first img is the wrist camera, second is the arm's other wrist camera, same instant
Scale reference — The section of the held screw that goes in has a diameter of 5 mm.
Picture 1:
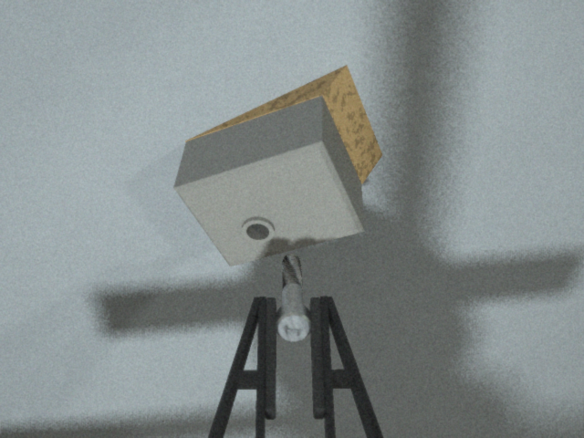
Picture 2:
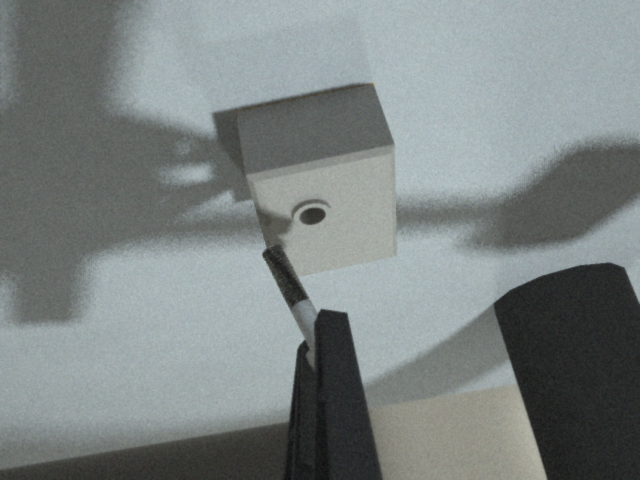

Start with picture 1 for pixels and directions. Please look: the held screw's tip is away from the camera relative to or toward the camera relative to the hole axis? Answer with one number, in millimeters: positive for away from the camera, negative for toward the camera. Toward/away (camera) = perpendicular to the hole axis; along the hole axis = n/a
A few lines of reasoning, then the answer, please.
Picture 1: tip at x=291, y=261, hole at x=257, y=231
Picture 2: tip at x=271, y=250, hole at x=312, y=216
Let g be the gap along the axis, d the offset away from picture 1's camera, and s the offset to the right in picture 1
s ≈ 9.4 mm
In picture 1 it looks 6.6 mm out along the axis: 0.71 g + 0.71 d - 0.03 s = 6.6
In picture 2 it looks 5.4 mm out along the axis: 0.78 g - 0.3 d + 0.55 s = 5.4
Solving: g = 2.9 mm, d = 6.8 mm
Answer: 6.8
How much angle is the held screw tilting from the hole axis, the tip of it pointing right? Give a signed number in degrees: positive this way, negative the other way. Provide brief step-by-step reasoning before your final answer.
Tip at x=291, y=261
20 mm back along its center line: x=292, y=303
If it were straight, that would be at x=288, y=323
The difference has a component of 2.3 px right
At about 4.26 px/mm, that's 2.3 / 4.26 = 0.5 mm
Its tail end leans asin(0.5 / 20) = 1° that way, so its tip points left
Answer: -1
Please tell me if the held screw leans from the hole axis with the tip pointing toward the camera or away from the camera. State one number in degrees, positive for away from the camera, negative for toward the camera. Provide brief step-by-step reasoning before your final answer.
If it were straight, the held screw would be seen about 48° from end-on
It's seen about 29° from end-on
Its tail end leans 48 - 29 = 19° toward the camera, so its tip points away from the camera
Answer: 19
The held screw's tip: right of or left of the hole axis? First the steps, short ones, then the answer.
Tip at x=291, y=261, hole at x=257, y=231
Gap along the axis ≈ 2.9 mm
Pushed straight in, it lands at x=292, y=253
Its miss has a component of 36.0 px right
Scale that way ≈ 3.84 px/mm
Offset = 36.0 / 3.84 = 9.4 mm
Answer: right
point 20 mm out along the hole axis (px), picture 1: x=251, y=292
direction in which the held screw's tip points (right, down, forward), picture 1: [-0.01, -0.43, 0.90]
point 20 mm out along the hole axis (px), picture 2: x=329, y=292
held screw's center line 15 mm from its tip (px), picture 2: x=301, y=306
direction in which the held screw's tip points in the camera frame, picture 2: [-0.44, -0.79, 0.43]
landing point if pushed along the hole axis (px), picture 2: x=269, y=240
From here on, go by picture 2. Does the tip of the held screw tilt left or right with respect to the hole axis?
left
